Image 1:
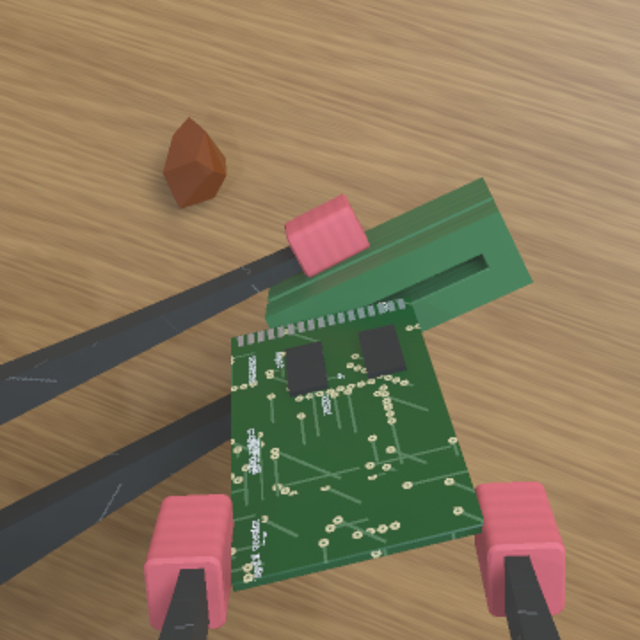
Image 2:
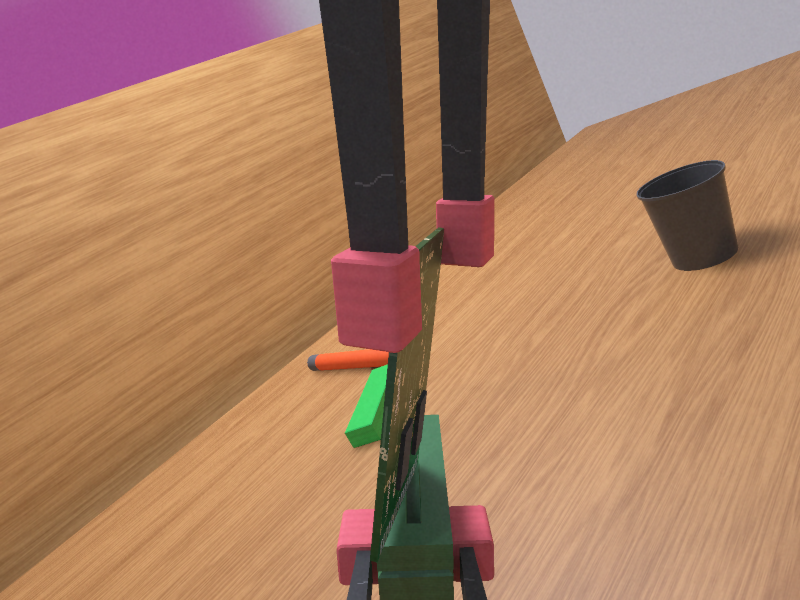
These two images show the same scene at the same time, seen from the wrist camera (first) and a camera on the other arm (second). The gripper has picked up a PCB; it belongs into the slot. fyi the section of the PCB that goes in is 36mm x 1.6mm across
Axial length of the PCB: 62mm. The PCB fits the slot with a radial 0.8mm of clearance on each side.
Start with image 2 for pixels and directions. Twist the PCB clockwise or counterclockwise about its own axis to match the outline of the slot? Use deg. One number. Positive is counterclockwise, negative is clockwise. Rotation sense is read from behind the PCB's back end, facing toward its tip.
14

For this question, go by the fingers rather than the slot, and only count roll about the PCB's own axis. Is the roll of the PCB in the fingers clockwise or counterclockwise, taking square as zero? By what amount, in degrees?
9 deg counterclockwise

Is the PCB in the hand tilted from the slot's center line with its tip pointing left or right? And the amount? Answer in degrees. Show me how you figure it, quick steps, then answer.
Tip at (396, 506)
50 mm back along its center line: (418, 300)
If it were straight, that would be at (384, 303)
The difference has a component of 34.1 px right
At about 4.99 px/mm, that's 34.1 / 4.99 = 6.8 mm
Its back end leans asin(6.8 / 50) = 8° that way, so its tip points left
Answer: 8 deg left

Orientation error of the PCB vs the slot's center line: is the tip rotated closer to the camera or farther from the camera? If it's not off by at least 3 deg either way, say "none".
none

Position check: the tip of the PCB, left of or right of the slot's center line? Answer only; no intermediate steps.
left

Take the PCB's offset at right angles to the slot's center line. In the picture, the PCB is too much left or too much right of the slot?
Too much left

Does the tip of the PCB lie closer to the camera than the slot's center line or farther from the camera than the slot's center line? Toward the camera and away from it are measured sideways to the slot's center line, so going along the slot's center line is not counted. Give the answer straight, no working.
closer

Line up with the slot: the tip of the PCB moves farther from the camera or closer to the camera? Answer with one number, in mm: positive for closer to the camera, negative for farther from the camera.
-15.1
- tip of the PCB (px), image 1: (321, 319)
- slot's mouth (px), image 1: (398, 300)
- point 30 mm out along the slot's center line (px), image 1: (409, 375)
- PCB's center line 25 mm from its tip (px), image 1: (333, 396)
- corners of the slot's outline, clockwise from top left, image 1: (309, 332), (481, 254), (488, 268), (316, 345)
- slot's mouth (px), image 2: (412, 469)
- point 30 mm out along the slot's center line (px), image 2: (407, 364)
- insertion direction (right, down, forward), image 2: [0.05, 0.94, 0.35]
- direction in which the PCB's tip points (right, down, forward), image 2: [-0.09, 0.95, 0.31]
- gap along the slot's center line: 1.6 mm
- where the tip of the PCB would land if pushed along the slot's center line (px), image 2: (397, 511)
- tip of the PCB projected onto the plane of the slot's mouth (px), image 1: (321, 316)
